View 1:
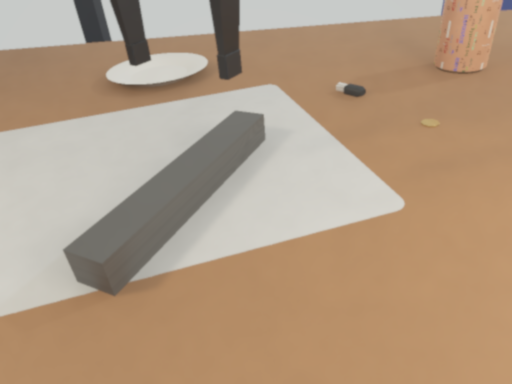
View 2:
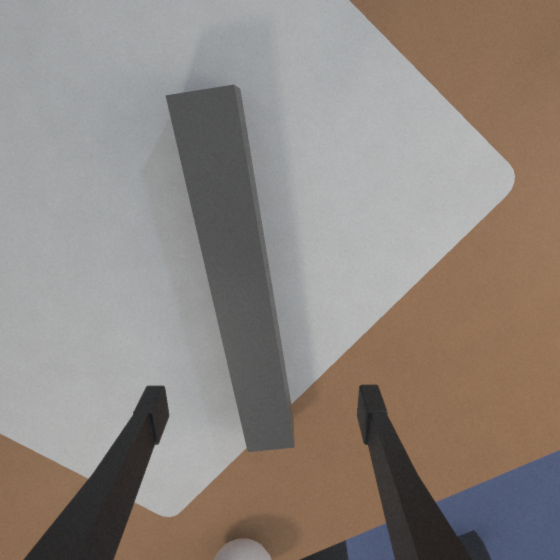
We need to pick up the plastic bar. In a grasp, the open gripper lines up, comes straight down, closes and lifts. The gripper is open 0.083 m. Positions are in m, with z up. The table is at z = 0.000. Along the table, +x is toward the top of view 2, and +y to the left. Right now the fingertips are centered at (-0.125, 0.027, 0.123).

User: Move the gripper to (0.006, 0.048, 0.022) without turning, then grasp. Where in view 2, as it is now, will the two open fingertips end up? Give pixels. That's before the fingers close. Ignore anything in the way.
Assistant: (153, 83) and (305, 81)

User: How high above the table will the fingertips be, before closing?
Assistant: 0.022 m

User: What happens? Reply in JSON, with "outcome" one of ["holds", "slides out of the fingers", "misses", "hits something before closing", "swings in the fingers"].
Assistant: {"outcome": "swings in the fingers"}

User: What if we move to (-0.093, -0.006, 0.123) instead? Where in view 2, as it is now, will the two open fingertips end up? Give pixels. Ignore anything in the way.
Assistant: (242, 338) and (447, 337)

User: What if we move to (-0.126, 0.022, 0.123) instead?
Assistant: (180, 401) and (369, 401)
